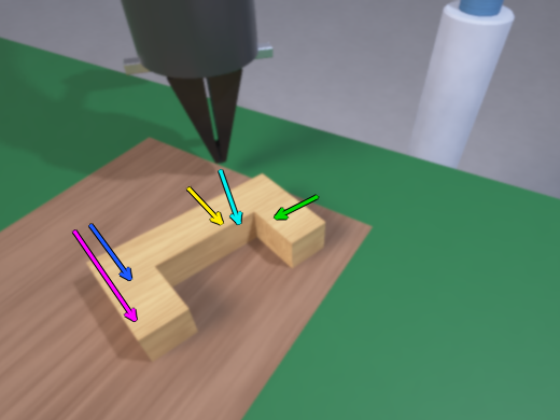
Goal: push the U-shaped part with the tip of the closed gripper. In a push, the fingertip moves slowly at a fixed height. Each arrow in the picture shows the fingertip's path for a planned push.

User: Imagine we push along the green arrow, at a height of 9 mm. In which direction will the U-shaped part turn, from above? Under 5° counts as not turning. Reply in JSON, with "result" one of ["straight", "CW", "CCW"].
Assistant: {"result": "straight"}
